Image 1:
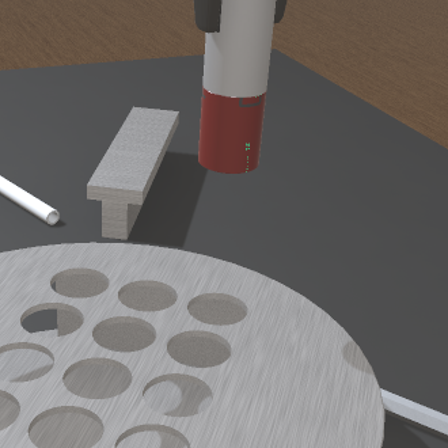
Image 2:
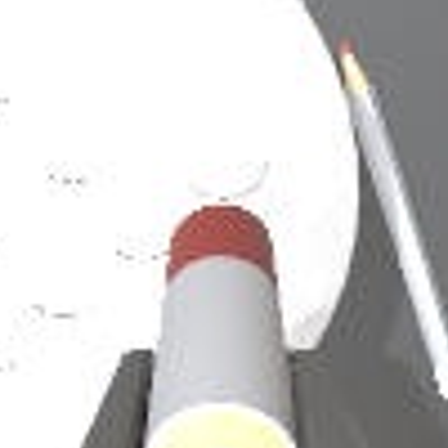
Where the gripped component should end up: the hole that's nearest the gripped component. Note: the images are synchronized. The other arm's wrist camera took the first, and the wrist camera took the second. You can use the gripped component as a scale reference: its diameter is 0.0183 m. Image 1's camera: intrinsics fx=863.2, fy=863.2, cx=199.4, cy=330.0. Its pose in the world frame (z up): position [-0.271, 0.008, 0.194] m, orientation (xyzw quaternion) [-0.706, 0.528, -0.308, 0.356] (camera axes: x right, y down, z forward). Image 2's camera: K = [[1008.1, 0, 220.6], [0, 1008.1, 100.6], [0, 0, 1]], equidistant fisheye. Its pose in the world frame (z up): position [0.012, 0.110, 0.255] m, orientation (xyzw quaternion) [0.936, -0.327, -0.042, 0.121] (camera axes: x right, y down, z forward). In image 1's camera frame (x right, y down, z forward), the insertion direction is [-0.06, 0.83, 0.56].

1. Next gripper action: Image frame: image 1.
It's lined up and straight, so push it straight in.
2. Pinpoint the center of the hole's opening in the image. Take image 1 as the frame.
(217, 308)
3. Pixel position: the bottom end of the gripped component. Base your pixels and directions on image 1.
(228, 162)
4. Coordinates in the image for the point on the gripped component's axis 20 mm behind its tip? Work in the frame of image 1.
(233, 96)
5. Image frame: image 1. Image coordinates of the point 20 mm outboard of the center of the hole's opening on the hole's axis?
(222, 256)
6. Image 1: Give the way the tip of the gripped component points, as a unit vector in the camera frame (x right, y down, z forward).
[-0.06, 0.83, 0.56]
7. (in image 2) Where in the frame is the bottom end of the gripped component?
(221, 251)
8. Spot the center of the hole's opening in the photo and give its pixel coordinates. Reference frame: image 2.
(224, 158)
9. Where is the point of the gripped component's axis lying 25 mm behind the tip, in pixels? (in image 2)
(221, 316)
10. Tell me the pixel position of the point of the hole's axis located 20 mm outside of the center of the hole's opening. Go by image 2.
(224, 188)
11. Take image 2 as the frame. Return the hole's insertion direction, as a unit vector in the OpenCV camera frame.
[0.00, -0.25, 0.97]
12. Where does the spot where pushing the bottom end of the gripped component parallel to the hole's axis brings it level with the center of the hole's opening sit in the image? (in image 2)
(221, 158)
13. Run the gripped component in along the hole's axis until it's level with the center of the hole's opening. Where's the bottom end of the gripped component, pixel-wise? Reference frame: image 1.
(216, 309)
